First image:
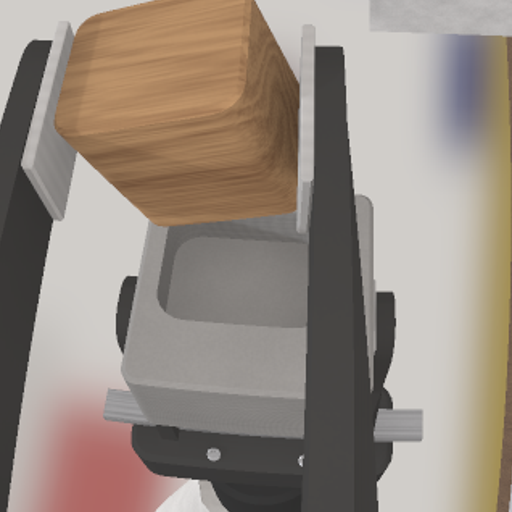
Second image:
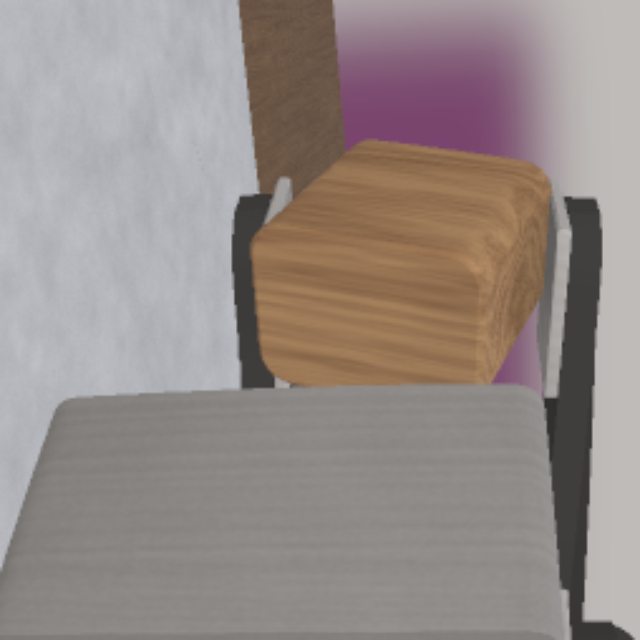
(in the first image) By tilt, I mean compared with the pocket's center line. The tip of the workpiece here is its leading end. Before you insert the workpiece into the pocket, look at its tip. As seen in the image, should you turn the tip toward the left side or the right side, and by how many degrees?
The left side, 19.6 degrees

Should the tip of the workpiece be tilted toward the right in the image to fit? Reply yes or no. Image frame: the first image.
no

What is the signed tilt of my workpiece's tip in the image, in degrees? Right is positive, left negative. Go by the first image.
19.6°

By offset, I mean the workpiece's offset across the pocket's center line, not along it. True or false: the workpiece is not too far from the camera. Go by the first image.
False

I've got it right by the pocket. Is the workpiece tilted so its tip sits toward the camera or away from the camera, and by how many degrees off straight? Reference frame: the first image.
Tip away from the camera, 3.7°

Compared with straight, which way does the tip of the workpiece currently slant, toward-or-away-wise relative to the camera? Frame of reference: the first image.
Away from the camera

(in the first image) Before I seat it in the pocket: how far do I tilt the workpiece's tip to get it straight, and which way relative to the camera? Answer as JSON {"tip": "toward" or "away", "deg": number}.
{"tip": "toward", "deg": 3.7}

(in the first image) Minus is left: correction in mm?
1.6 mm
